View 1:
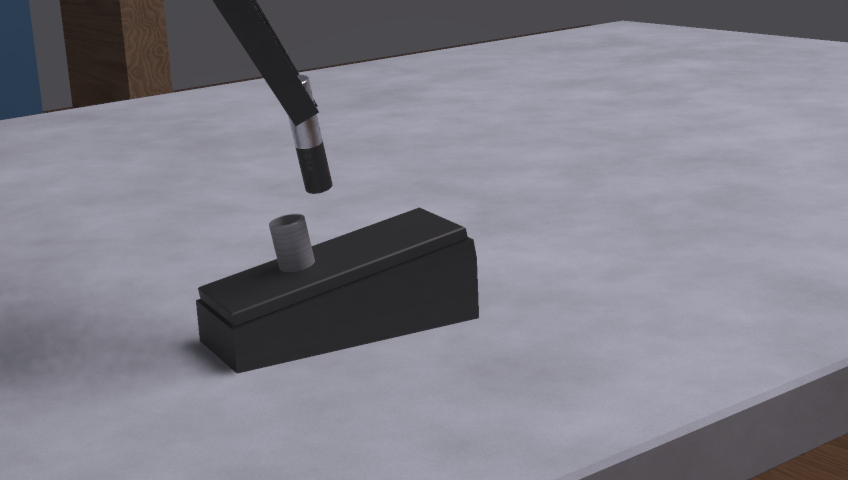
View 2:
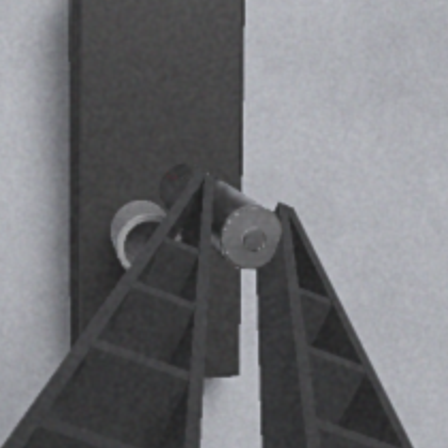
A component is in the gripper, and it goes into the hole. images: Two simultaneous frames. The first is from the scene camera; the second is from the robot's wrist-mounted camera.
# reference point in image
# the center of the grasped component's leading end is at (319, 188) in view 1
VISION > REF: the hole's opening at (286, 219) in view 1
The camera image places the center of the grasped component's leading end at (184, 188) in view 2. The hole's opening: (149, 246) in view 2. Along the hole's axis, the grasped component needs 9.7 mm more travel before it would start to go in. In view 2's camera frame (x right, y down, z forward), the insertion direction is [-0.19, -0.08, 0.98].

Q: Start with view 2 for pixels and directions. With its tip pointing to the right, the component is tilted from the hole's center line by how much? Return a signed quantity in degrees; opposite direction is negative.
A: -6

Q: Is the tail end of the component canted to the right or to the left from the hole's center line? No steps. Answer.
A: Right

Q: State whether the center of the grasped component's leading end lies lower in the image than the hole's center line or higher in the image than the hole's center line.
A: Higher

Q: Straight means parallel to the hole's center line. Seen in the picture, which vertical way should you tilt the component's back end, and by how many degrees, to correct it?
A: Up, 2°

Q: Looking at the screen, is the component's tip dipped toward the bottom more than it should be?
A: No

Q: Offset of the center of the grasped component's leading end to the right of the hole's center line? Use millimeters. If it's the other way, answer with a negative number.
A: 6.0

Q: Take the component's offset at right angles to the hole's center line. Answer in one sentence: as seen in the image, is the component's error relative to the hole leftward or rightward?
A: Its error is rightward.

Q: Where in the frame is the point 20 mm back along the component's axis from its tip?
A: (210, 208)

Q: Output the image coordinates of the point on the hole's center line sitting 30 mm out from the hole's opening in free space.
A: (168, 279)

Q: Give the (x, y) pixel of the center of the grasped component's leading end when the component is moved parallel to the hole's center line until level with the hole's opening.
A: (177, 182)

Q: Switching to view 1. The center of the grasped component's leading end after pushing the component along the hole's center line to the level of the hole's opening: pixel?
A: (324, 211)

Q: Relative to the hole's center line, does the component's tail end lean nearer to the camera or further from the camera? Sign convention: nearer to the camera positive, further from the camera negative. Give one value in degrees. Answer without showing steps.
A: 6

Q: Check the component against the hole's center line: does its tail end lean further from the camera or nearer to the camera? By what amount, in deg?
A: 6 degrees nearer
